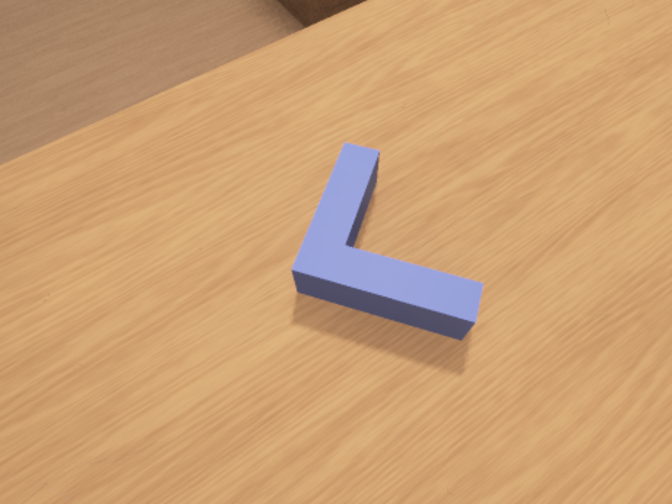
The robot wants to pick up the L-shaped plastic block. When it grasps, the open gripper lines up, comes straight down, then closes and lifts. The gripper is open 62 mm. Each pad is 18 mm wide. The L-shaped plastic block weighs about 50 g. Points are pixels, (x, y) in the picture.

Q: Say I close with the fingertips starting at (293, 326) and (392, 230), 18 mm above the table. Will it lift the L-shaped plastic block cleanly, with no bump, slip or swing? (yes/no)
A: yes
